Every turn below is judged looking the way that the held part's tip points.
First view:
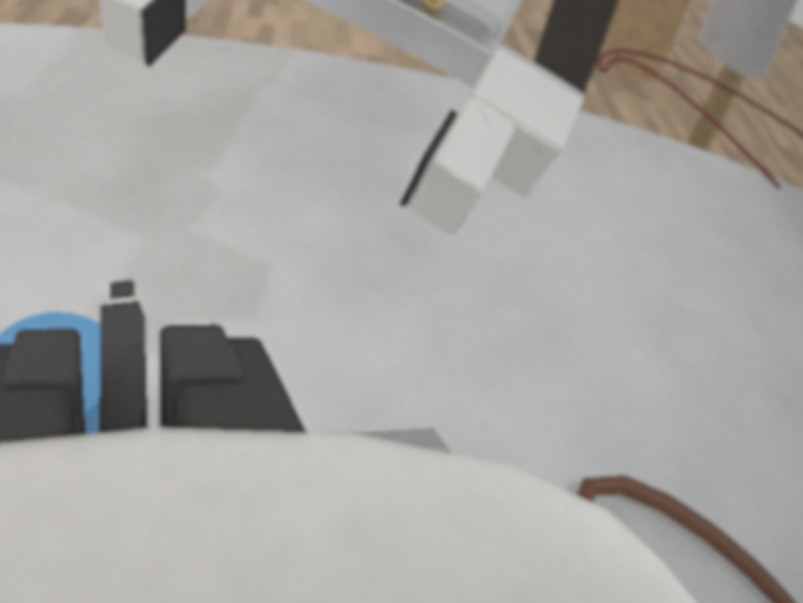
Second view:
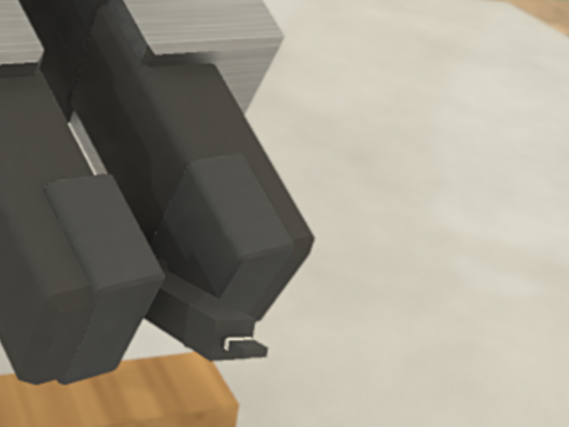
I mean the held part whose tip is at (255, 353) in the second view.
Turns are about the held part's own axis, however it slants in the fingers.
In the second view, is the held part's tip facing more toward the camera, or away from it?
toward
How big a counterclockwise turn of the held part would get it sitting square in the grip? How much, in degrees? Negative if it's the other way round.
-12
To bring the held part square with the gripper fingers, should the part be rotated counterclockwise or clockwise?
clockwise
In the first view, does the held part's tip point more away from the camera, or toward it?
away
